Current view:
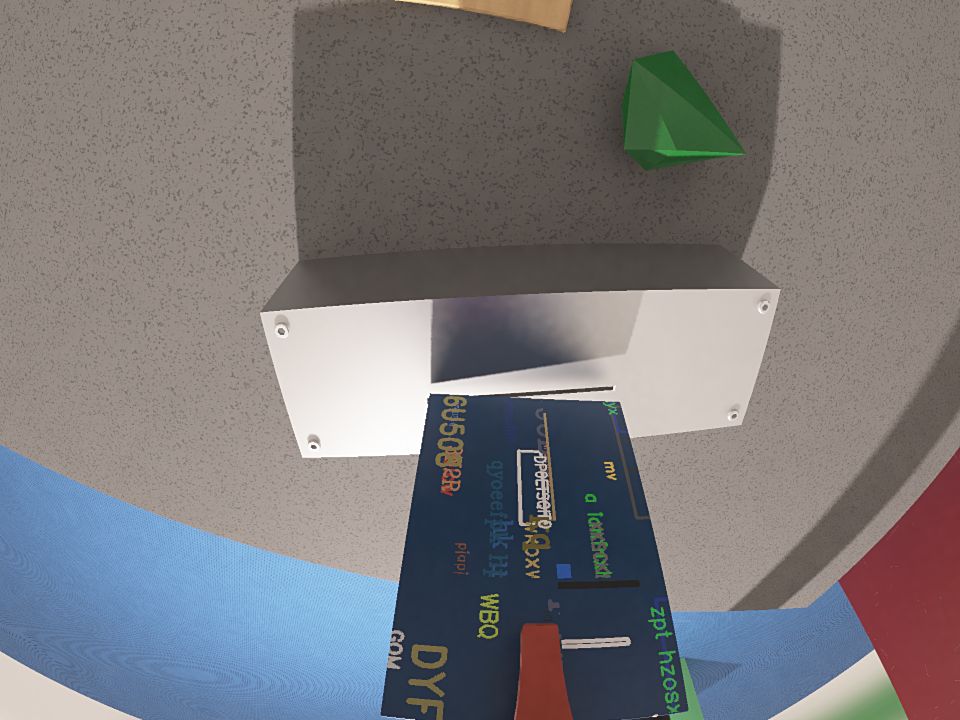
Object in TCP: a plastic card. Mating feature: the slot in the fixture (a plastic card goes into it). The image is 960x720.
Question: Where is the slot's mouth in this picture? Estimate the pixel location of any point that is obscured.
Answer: [523, 395]
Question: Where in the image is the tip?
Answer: [526, 398]
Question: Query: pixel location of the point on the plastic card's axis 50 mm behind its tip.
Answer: [534, 554]
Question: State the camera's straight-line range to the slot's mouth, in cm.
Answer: 14.0 cm
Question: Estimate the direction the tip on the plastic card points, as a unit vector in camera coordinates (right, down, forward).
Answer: [0.03, -0.59, 0.81]
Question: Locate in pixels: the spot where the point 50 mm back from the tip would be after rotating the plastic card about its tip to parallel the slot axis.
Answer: [559, 543]
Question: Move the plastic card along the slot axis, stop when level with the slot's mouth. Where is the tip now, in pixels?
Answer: [524, 390]
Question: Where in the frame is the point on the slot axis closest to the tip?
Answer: [524, 403]
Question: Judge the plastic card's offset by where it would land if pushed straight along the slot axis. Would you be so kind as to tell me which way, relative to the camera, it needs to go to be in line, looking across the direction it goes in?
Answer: Away from the camera
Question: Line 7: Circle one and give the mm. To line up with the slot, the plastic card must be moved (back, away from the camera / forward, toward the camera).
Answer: Back, away from the camera, 1.4 mm
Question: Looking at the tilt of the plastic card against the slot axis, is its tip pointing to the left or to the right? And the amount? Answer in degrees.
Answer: right, 6°
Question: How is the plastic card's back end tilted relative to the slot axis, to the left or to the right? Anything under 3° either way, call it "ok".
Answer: left
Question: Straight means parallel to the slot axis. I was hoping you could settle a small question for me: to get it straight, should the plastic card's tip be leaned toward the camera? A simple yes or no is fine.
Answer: No
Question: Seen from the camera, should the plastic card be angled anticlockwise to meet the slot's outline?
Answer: Yes
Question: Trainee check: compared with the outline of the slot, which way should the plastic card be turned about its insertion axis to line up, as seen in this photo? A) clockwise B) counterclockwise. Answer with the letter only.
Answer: B
